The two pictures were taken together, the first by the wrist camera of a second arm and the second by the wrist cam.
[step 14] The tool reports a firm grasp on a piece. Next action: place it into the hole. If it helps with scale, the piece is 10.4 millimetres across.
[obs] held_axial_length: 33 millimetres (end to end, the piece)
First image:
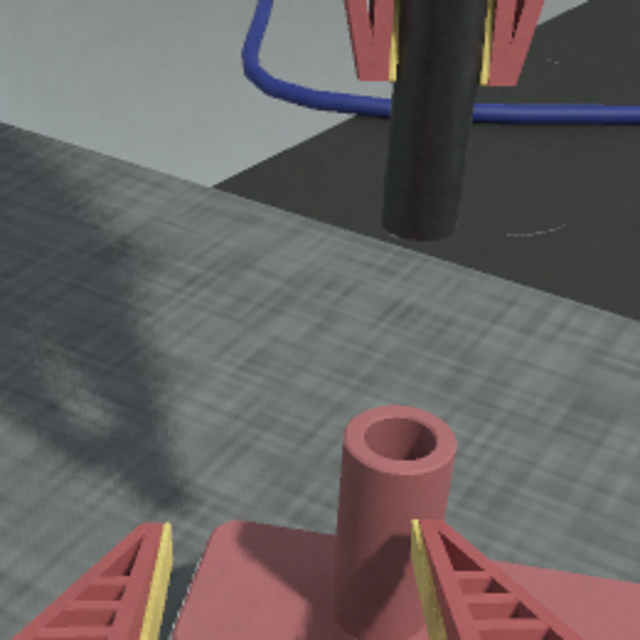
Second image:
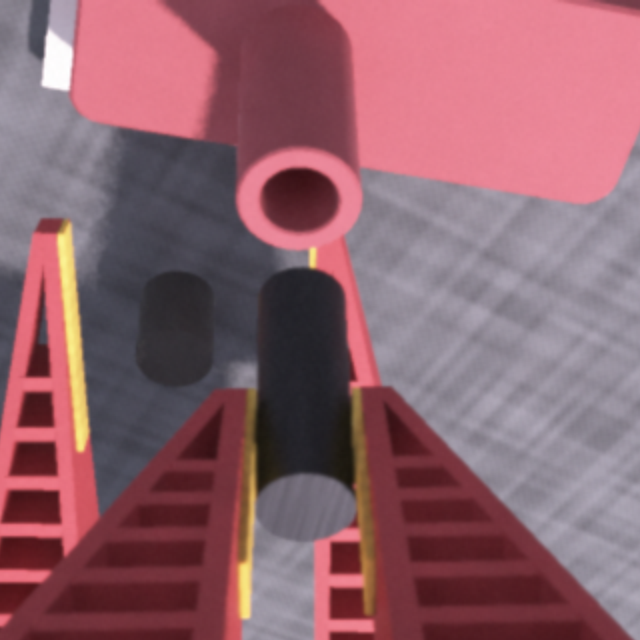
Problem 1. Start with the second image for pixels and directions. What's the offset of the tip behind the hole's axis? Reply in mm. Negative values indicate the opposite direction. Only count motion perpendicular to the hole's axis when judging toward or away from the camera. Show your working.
The second image: tip at (302, 301), hole at (299, 201)
The first image: tip at (418, 222), hole at (400, 437)
Let g be the gap along the axis, d the offset away from the second image's camera, and s the offset to the right in the second image
s ≈ 0.2 mm
In the second image it looks 11.5 mm out along the axis: 0.6 g + 0.8 d = 11.5
In the first image it looks 28.8 mm out along the axis: 0.81 g - 0.59 d + 0.09 s = 28.8
Solving: g = 29.8 mm, d = -7.9 mm
So: -7.9
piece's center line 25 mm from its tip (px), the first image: (441, 26)
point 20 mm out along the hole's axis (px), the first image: (414, 318)
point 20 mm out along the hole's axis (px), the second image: (300, 298)
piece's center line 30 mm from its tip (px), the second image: (305, 489)
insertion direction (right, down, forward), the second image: [-0.03, -0.73, 0.68]
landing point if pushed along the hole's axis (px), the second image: (299, 151)
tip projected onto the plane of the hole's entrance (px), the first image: (397, 405)
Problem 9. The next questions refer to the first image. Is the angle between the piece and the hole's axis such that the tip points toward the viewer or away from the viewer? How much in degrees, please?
0 degrees
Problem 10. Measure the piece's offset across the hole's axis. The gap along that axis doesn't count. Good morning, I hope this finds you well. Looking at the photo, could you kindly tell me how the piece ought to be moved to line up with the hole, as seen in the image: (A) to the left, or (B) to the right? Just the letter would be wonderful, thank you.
B
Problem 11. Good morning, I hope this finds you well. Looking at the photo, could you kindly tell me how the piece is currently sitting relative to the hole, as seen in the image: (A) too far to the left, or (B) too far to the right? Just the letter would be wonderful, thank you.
A
